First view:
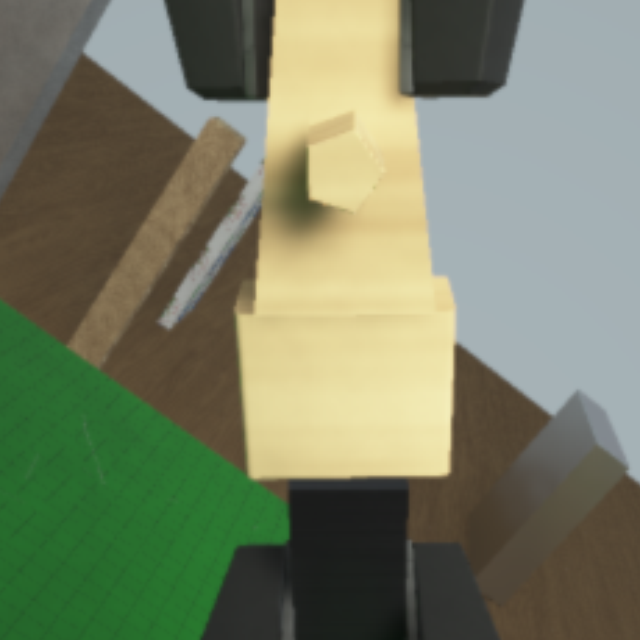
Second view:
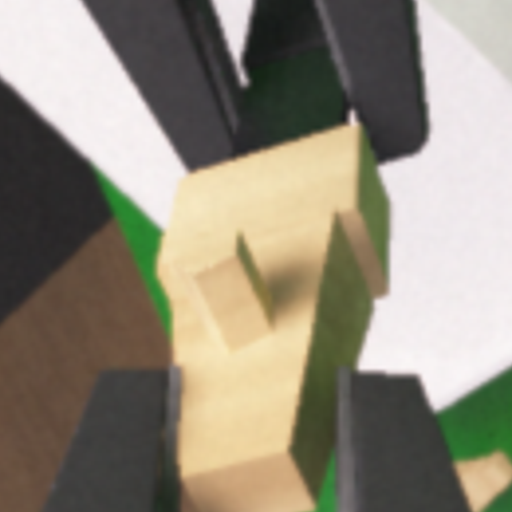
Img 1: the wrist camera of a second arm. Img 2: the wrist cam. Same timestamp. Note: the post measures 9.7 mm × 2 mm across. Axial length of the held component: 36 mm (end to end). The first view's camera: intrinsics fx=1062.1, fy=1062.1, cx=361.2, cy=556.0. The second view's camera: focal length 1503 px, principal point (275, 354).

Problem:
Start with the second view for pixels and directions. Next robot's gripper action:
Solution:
It's lined up and straight, so slide it straight on.
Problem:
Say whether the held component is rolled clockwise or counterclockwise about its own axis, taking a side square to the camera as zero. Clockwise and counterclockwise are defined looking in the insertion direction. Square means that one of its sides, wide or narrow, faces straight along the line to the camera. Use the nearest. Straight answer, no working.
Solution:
counterclockwise
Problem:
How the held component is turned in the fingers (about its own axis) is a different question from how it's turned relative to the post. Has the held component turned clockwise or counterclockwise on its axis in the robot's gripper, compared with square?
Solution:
counterclockwise
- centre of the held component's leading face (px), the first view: (347, 456)
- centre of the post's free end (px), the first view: (348, 483)
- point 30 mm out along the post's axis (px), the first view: (343, 78)
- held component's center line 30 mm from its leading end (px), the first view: (340, 37)
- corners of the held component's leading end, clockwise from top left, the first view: (253, 436), (441, 434), (449, 478), (246, 481)
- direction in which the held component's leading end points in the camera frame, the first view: [0.01, 0.85, 0.53]
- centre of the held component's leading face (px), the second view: (284, 190)
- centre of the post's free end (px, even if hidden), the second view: (286, 175)
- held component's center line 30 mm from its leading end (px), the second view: (256, 427)
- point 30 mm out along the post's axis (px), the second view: (255, 402)
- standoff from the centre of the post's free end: 2.4 mm
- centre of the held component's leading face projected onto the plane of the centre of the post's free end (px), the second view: (286, 175)
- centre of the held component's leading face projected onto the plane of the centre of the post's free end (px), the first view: (348, 483)
